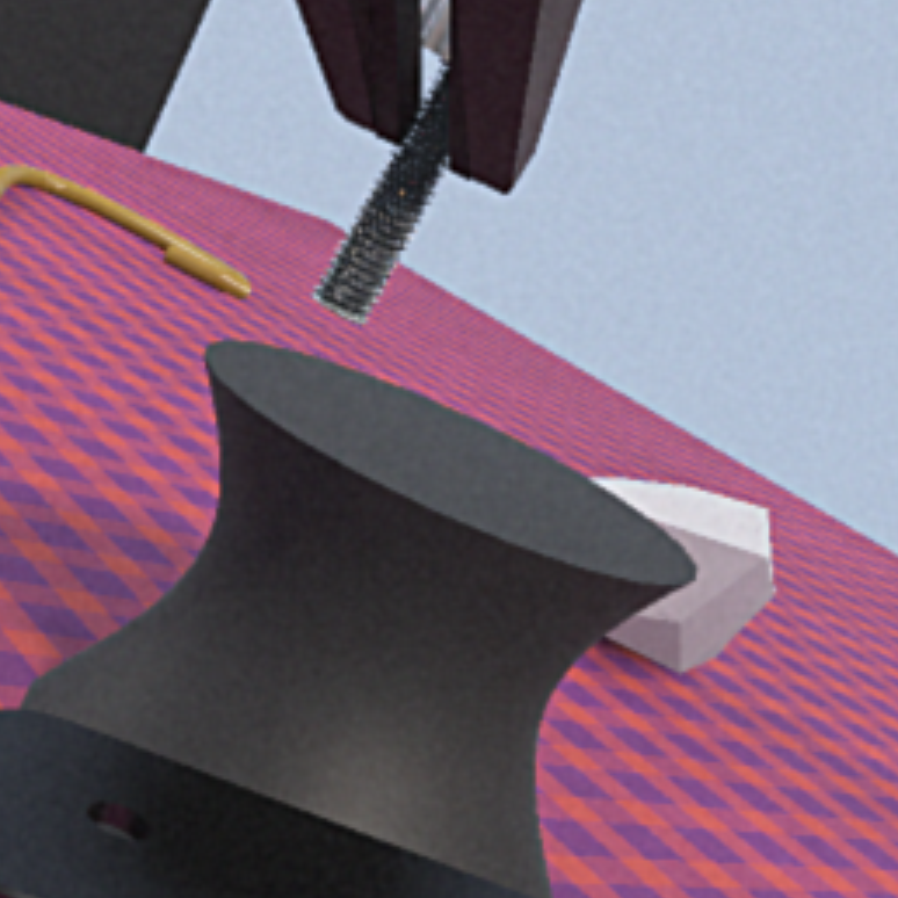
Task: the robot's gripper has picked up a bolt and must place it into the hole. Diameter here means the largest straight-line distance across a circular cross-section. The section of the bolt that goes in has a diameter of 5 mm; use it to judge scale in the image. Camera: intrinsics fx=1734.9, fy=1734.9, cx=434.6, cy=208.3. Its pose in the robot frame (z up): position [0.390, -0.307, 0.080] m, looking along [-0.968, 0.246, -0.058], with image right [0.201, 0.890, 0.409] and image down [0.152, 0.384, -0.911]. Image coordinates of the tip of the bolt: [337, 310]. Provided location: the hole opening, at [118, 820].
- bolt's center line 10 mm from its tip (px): [399, 197]
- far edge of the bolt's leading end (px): [339, 306]
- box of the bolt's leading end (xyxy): [310, 295, 364, 325]
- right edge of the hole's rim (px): [149, 834]
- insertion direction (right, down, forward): [-0.41, 0.91, 0.06]
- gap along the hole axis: 45.0 mm
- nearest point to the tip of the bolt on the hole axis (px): [346, 311]
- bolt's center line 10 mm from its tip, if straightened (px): [390, 193]

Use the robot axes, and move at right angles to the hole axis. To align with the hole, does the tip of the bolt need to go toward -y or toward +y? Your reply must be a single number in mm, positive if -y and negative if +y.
-1.0

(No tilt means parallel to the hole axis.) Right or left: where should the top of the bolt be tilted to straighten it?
left

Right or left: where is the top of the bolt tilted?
right

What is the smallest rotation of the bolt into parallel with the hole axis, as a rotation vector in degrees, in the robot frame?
[4, -2, 0]

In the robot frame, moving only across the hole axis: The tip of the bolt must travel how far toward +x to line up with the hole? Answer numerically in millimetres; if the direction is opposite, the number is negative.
-1.5

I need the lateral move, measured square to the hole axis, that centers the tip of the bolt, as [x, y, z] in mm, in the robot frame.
[-1.5, 1.0, 0.0]
